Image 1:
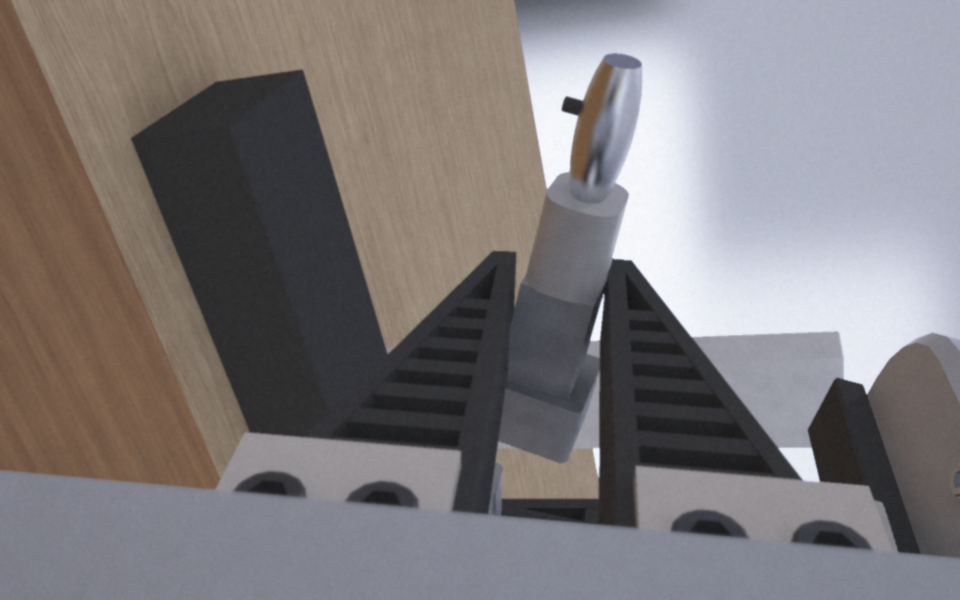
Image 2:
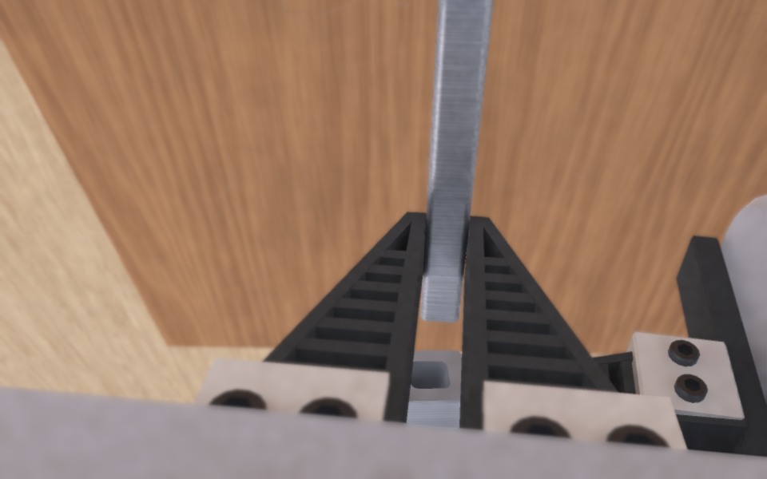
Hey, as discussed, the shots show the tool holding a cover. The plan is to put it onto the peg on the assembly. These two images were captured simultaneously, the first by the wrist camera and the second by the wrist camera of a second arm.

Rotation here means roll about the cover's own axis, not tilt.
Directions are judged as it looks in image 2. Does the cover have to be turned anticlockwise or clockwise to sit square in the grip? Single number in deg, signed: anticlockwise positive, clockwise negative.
-12

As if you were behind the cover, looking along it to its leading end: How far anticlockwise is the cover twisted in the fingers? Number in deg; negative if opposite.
-12
